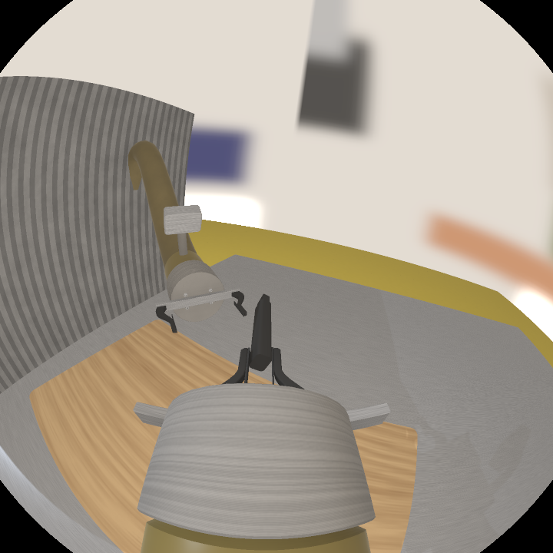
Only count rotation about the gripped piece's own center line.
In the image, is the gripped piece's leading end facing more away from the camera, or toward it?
away

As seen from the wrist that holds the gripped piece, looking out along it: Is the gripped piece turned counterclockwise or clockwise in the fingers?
clockwise

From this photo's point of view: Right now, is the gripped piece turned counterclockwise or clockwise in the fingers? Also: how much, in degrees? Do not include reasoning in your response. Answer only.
30 deg clockwise

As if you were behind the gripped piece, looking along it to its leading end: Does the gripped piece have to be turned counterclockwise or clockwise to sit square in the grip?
counterclockwise
